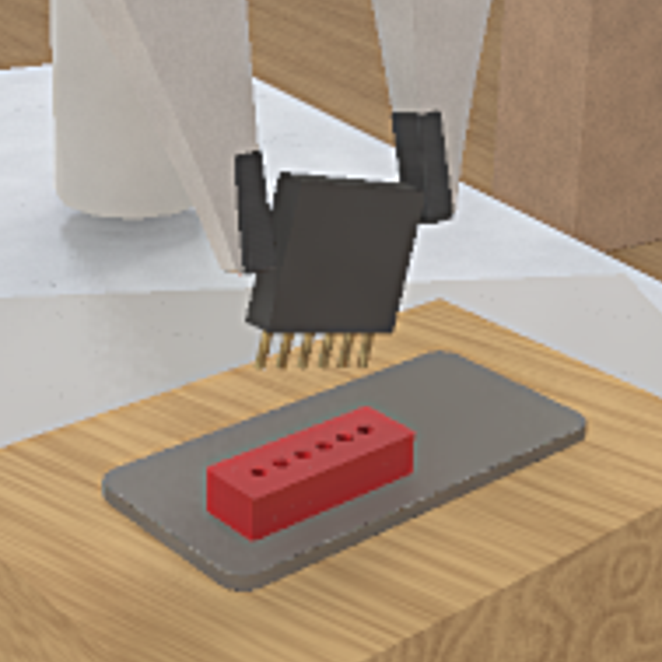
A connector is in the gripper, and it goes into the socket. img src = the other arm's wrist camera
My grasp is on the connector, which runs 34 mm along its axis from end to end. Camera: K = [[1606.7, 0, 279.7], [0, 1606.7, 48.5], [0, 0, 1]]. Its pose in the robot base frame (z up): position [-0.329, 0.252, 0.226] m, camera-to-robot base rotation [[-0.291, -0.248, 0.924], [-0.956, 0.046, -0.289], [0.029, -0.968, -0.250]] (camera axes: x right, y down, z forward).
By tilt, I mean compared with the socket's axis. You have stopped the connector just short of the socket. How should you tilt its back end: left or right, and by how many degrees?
Left, 10.7°

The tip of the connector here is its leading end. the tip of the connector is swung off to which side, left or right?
left

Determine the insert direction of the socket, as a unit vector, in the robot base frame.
[0.00, 0.00, -1.00]

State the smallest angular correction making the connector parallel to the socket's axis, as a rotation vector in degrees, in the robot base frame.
[-14, -7, 0]

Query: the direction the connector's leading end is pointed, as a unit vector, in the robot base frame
[-0.12, 0.24, -0.96]

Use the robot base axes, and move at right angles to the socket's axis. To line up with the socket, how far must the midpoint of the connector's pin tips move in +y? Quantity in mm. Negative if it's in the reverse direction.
0.1

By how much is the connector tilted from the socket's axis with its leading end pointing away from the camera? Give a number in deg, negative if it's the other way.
-10.9

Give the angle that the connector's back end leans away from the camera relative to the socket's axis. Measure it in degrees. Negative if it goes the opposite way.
10.9
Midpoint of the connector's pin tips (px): (312,367)
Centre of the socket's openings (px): (313,449)
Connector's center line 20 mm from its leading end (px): (337,259)
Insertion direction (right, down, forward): [-0.03, 0.97, 0.25]
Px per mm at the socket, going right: 5.6
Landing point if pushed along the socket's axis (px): (309,442)
